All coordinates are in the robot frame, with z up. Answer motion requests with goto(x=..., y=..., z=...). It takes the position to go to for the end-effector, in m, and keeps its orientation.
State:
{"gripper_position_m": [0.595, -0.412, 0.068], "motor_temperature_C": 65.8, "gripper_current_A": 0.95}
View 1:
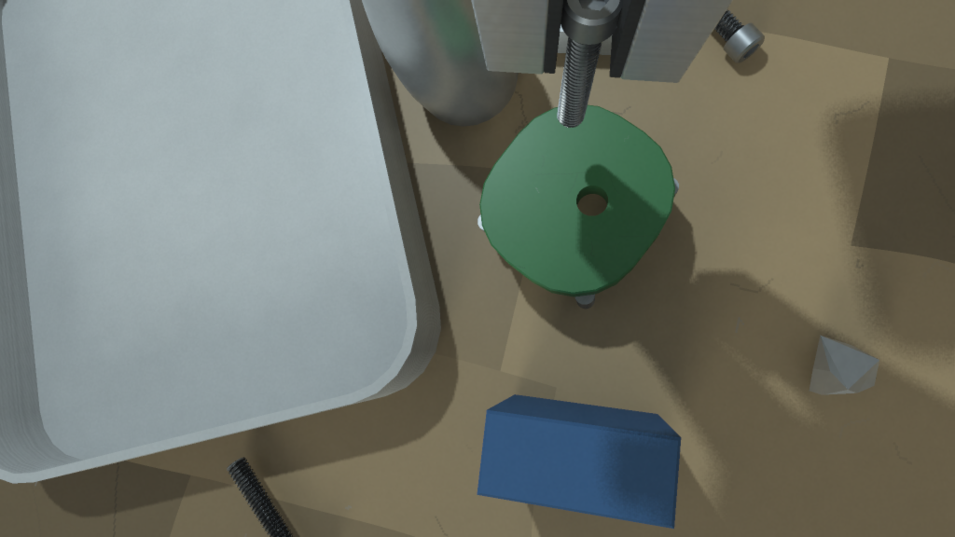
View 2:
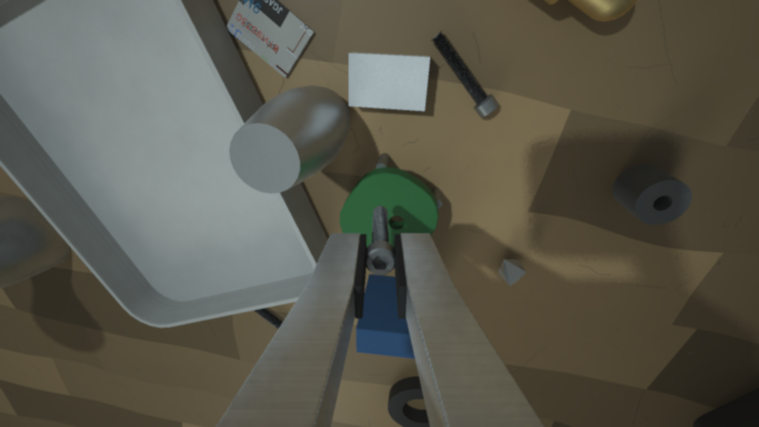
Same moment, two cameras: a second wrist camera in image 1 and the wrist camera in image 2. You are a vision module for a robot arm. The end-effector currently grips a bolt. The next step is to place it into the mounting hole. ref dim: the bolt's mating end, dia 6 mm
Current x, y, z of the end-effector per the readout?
[0.595, -0.412, 0.068]

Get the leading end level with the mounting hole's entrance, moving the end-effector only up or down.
goto(x=0.595, y=-0.412, z=0.051)

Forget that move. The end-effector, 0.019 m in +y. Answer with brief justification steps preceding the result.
Now at [0.595, -0.412, 0.068]
Move by [0.000, 0.019, 0.000]
x: 0.595 + 0.000 = 0.595
y: -0.412 + 0.019 = -0.393
z: 0.068 + 0.000 = 0.068
Answer: goto(x=0.595, y=-0.393, z=0.068)
